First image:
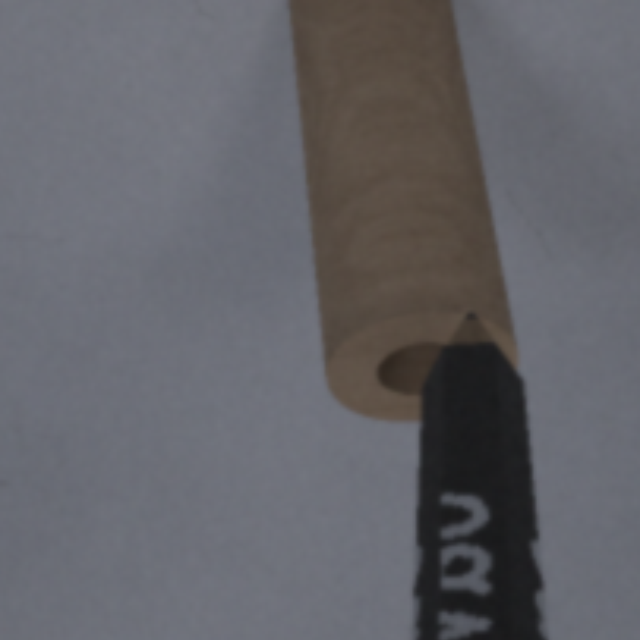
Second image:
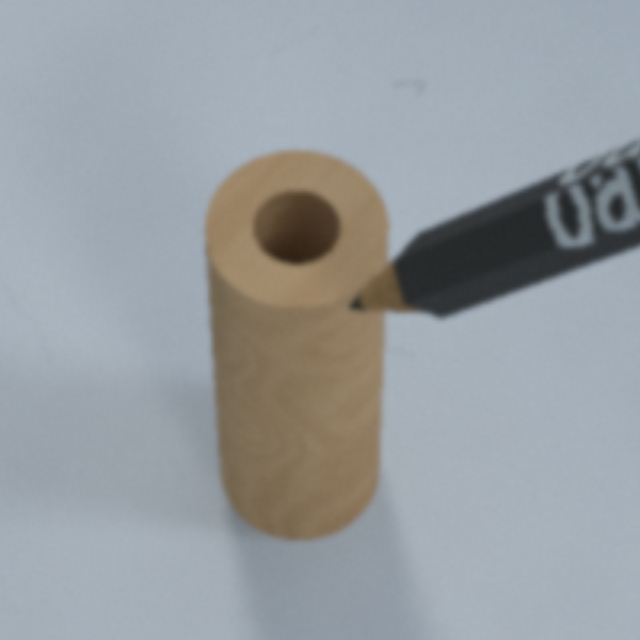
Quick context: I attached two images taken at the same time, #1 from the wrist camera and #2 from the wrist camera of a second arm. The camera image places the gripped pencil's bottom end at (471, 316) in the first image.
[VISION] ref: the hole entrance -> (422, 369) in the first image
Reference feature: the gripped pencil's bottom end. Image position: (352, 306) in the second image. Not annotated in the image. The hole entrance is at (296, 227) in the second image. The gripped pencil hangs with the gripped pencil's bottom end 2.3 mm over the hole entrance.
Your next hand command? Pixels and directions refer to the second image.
Tilt the gripped pencil's tail end 29° left and 17° away from the camera, pivoting on its leading end. Move the gripped pencil 6 mm left and 11 mm away from the camera. Then guide it straight in.
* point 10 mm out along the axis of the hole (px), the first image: (434, 451)
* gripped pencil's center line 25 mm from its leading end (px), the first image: (474, 427)
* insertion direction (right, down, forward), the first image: [-0.09, -0.73, 0.68]
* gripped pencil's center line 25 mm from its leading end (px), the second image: (475, 258)
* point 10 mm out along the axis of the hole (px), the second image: (296, 178)
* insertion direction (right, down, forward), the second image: [0.04, 0.55, 0.83]
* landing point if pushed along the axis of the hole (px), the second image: (352, 316)
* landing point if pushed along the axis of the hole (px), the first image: (467, 297)
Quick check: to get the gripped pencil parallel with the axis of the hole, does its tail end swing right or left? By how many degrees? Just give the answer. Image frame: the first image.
4° right
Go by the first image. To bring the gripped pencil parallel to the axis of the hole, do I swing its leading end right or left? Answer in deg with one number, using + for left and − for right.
4
